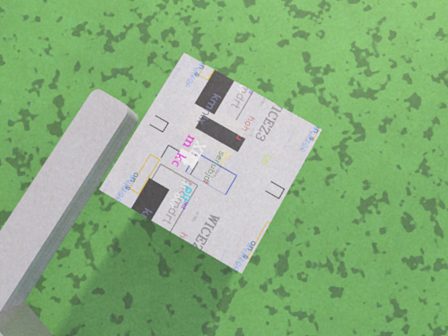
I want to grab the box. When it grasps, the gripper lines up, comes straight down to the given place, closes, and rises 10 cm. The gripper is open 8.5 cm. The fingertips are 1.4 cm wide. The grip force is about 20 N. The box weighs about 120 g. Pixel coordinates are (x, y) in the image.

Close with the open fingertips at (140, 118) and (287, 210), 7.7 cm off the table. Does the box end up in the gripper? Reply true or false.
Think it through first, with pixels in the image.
Way in: clear.
The fingers overlap it by 1.2 cm from their tips.
Width at the pads: 7.3 cm
Once gripped, the pads press on it head-on.
Weight: about 120 g
Center of mass: (217, 169), 0.2 cm horizontally from the middle of where it's gripped
The pads can hold that.
Answer: true
